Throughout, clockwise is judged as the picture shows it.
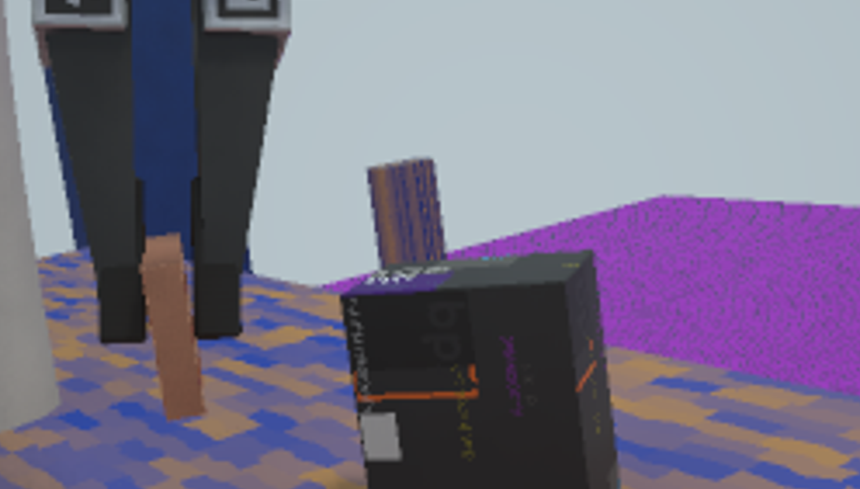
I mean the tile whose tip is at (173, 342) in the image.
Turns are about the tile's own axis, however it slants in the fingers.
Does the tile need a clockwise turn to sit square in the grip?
yes
